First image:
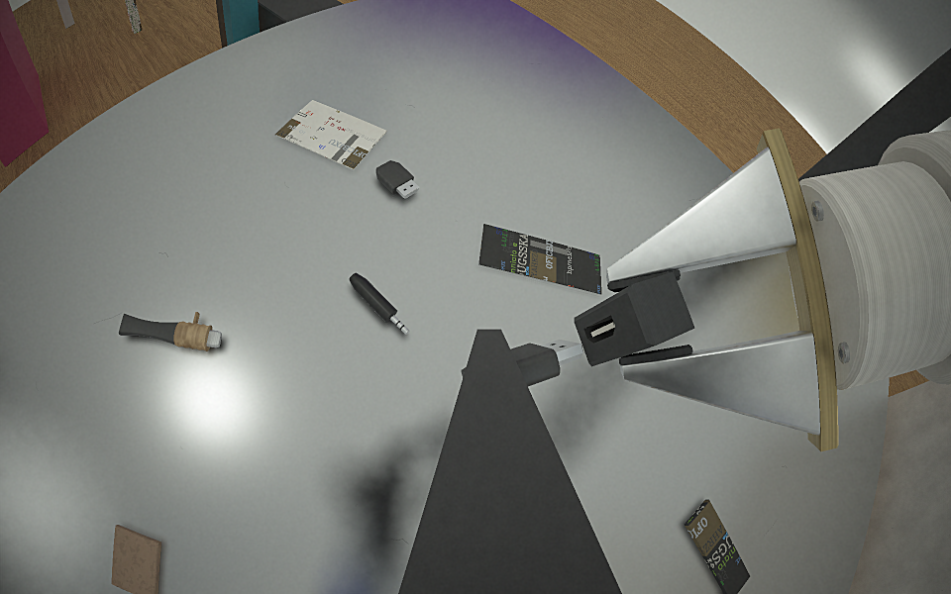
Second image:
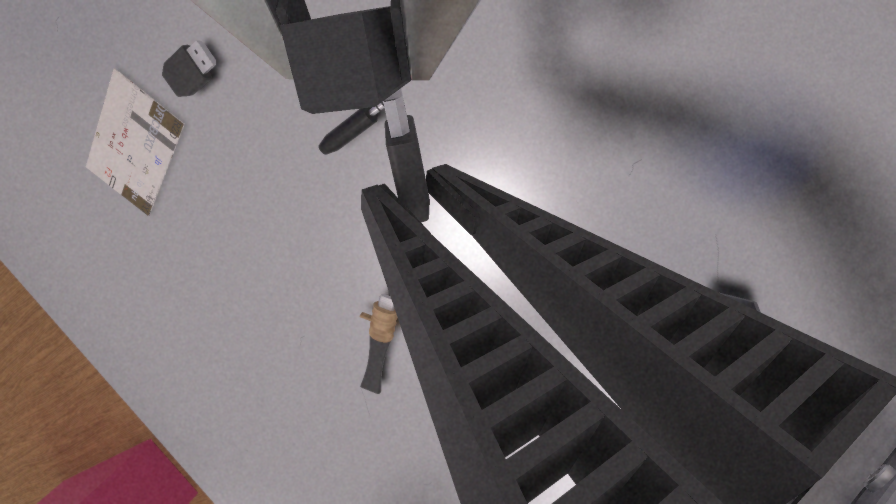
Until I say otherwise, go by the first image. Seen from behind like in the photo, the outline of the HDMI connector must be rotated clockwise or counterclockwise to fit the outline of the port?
counterclockwise
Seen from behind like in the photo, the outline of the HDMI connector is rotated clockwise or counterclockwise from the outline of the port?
clockwise
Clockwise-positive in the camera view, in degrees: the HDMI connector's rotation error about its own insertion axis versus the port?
16°
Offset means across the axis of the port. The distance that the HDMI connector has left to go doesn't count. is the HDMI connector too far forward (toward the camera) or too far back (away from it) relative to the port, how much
too far back, 13.3 mm
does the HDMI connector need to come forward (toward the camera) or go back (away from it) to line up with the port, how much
forward, 13.3 mm
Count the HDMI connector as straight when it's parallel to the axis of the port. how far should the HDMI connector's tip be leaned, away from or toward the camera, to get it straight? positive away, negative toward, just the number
+6°
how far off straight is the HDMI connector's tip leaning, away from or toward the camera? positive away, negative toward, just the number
-6°
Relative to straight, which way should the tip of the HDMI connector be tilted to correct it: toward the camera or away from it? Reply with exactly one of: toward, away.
away
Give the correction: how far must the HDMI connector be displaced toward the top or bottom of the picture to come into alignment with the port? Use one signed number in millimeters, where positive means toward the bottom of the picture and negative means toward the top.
-2.1 mm
